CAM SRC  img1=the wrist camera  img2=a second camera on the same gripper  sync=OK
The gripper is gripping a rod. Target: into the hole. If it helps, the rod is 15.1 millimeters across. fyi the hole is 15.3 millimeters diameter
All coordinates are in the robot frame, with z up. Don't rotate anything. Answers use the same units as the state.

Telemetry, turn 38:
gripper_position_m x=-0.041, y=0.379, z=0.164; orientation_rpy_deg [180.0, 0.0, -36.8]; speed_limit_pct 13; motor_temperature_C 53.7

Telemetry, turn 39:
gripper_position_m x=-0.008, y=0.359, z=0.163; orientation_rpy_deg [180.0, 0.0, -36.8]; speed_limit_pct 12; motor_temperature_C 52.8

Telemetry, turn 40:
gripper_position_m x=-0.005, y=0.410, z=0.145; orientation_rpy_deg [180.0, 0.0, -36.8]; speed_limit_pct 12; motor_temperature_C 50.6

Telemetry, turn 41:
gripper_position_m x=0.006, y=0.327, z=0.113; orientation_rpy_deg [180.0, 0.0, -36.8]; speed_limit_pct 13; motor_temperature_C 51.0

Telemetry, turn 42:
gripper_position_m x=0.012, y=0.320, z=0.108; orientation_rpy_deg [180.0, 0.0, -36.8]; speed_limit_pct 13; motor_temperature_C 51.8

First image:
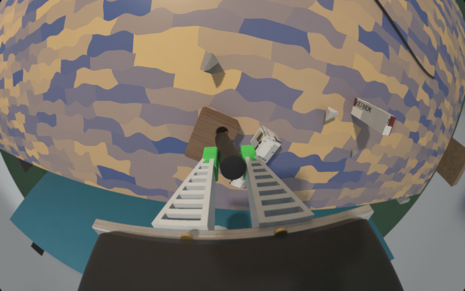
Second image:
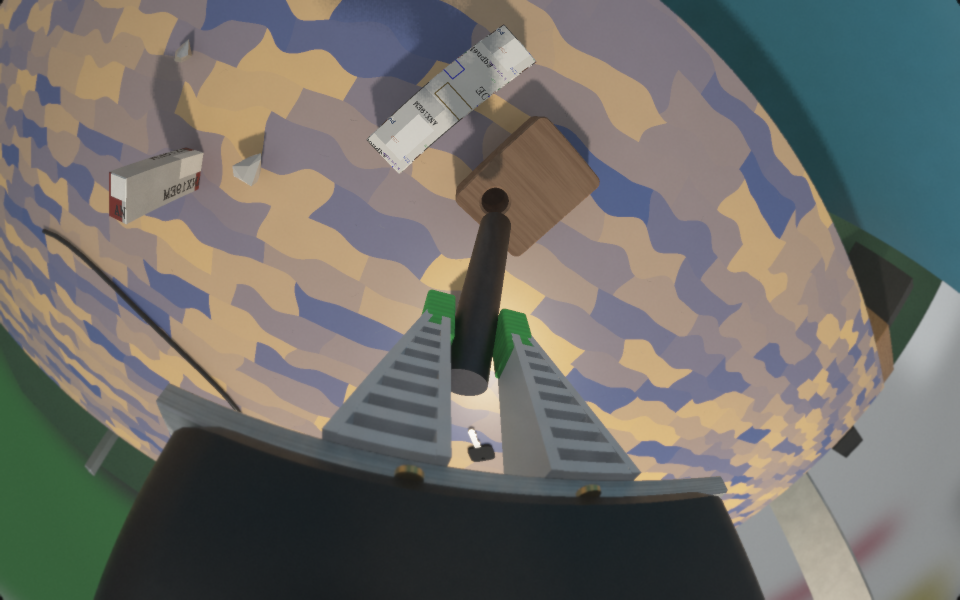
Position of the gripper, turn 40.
x=-0.005, y=0.410, z=0.145
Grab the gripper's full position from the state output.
x=0.012, y=0.320, z=0.108
